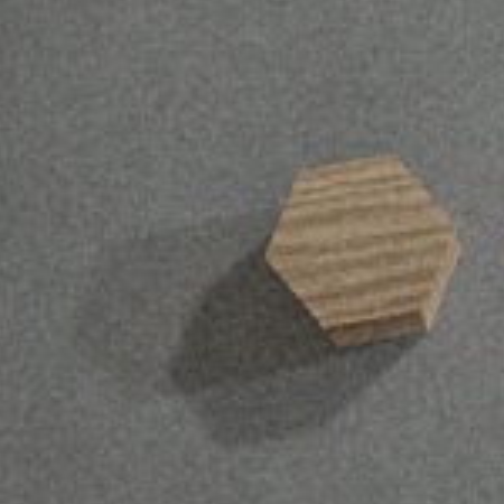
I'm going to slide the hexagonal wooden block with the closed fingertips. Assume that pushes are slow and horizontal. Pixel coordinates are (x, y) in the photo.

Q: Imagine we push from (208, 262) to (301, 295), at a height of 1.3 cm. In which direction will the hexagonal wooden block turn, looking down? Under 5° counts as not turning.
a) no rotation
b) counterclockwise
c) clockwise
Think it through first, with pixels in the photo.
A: In the photo, it goes mostly right.
The center of mass is at (366, 252).
The push's line passes below the center of mass.
Pushing right, below the center of mass, turns it counterclockwise.
Answer: b
